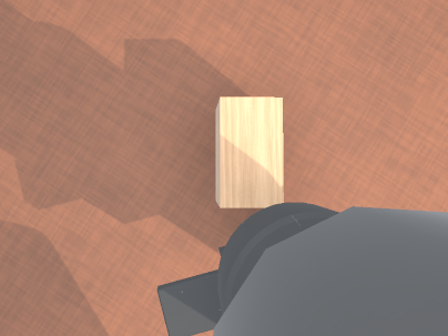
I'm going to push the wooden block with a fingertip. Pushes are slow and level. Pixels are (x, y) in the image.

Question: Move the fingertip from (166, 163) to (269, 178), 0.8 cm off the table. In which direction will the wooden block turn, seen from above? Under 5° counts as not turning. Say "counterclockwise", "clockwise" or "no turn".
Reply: counterclockwise
